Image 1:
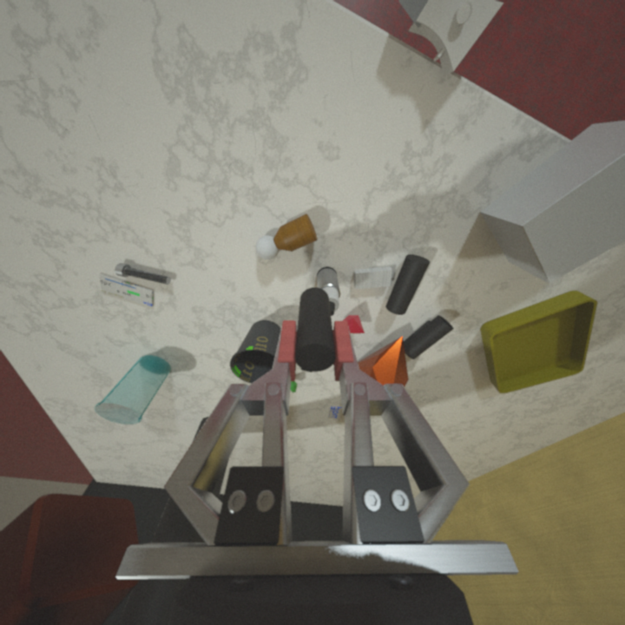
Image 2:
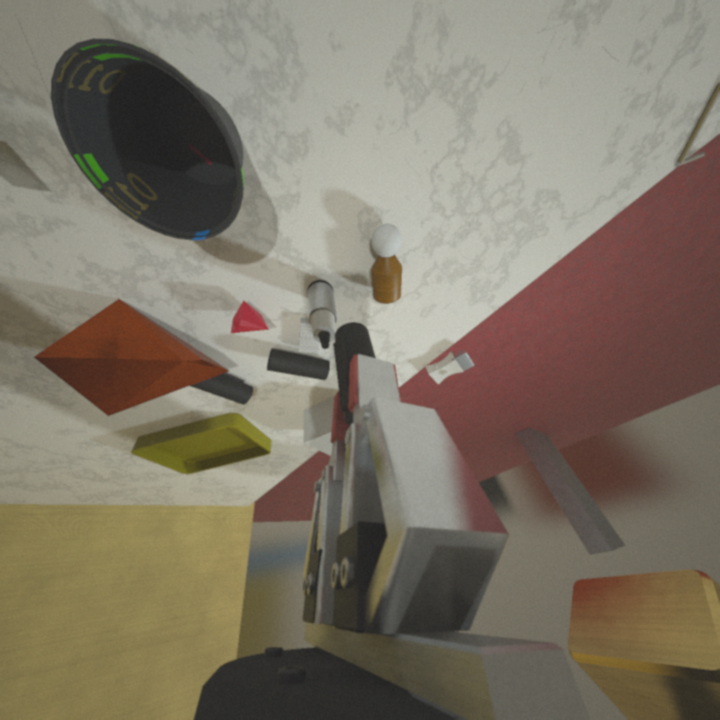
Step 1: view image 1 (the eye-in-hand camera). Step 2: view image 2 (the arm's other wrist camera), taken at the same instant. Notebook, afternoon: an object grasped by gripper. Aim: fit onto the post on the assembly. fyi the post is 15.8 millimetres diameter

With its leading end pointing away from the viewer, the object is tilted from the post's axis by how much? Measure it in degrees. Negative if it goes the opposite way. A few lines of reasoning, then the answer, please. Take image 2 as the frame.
Leading end at (351, 335)
10 mm back along its center line: (354, 347)
If it were straight, that would be at (354, 347)
The difference has a component of 0.0 px toward the viewer
At about 1.26 px/mm, that's 0.0 / 1.26 = 0.0 mm
Its rear end leans asin(0.0 / 10) = 0° that way
Answer: 0
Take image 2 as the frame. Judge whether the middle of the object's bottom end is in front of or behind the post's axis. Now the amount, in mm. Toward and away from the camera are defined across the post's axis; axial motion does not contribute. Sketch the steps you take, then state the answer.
Image 2: leading end at (351, 335), post at (325, 346)
Image 1: leading end at (314, 299), post at (331, 313)
Let g be the gap along the axis, d the offset away from image 2's camera, and s the offset to the right in image 2
s ≈ 16.5 mm
In image 2 it looks -5.2 mm out along the axis: 0.69 g + 0.72 d - 0.06 s = -5.2
In image 1 it looks -10.5 mm across the axis (right is positive): 0.98 d - 0.22 s = -10.5
Solving: g = 1.2 mm, d = -7.0 mm
Answer: 7.0 mm in front
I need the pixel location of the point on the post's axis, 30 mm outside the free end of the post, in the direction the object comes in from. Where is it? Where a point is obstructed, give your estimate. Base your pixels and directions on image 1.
(334, 341)
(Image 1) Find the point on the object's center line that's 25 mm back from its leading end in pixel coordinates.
(314, 322)
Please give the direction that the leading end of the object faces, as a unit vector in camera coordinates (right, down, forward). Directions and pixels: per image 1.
[0.00, -0.59, 0.81]
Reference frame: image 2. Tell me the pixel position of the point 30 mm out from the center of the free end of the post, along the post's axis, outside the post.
(328, 386)
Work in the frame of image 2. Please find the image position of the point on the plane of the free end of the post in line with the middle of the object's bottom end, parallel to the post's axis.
(351, 334)
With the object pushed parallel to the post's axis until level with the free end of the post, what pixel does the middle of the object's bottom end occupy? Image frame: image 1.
(314, 298)
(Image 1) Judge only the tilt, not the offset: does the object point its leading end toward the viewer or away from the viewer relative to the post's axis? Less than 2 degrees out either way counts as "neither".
neither
